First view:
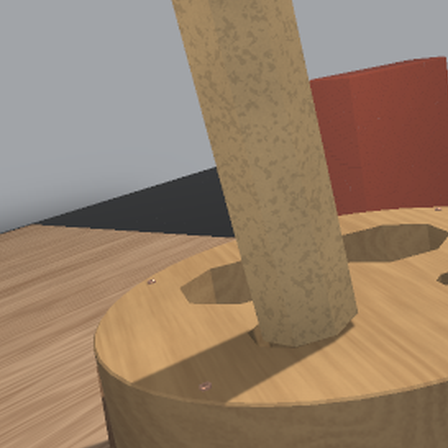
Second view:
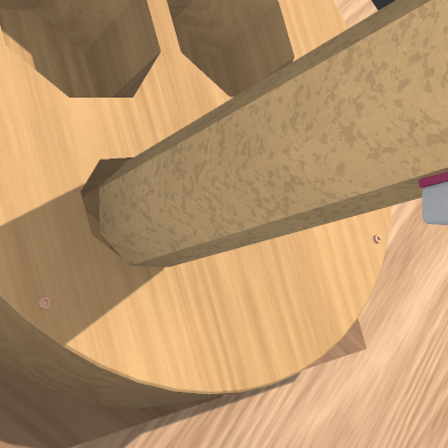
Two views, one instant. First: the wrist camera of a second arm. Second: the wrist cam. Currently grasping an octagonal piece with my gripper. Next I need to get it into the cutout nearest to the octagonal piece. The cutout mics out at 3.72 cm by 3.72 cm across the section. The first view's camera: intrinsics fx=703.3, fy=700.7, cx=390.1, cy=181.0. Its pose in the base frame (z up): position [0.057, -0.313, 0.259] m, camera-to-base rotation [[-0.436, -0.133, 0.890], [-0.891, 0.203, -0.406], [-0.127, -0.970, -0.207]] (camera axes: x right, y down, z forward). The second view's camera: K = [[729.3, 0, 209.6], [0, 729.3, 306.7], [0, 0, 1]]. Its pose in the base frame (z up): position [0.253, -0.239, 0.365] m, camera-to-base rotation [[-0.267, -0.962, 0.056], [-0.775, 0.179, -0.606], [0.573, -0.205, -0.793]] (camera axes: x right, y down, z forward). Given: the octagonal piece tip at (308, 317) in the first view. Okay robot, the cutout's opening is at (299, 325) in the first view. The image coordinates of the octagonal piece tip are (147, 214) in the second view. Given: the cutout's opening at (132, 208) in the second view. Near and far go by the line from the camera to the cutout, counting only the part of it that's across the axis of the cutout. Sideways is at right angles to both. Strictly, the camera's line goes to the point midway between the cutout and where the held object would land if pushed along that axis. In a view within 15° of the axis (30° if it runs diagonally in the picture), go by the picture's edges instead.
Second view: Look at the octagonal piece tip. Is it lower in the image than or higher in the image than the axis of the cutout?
lower
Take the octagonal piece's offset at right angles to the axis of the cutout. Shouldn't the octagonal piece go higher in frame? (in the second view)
Yes
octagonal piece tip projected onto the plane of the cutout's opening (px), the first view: (309, 326)
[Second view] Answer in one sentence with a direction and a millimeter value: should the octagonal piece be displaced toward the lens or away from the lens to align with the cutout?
It should be displaced 1 mm toward the lens.
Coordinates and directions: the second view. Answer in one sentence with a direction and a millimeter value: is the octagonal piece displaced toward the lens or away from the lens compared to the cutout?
It is displaced 1 mm away from the lens.
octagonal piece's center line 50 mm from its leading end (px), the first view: (279, 198)
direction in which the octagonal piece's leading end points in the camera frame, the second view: [-0.52, 0.08, 0.85]
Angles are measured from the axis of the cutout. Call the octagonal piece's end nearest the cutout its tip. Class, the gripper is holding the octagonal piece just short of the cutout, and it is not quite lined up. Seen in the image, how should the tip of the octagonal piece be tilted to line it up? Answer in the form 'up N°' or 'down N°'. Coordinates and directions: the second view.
down 4°
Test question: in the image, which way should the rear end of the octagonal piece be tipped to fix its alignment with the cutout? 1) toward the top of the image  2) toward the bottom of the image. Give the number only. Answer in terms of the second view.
1
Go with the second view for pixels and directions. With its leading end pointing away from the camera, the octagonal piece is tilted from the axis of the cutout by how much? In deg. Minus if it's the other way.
+7
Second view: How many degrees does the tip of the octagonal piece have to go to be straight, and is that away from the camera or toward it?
7°, toward the camera
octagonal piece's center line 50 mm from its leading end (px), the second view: (224, 182)
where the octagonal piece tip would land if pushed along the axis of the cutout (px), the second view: (142, 218)
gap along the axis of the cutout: 4 mm
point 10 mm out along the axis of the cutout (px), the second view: (146, 199)
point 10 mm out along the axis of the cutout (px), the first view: (295, 301)
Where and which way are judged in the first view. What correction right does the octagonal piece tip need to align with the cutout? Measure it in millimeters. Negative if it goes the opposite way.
-4
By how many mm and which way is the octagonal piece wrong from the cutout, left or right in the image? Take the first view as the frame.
4 mm right
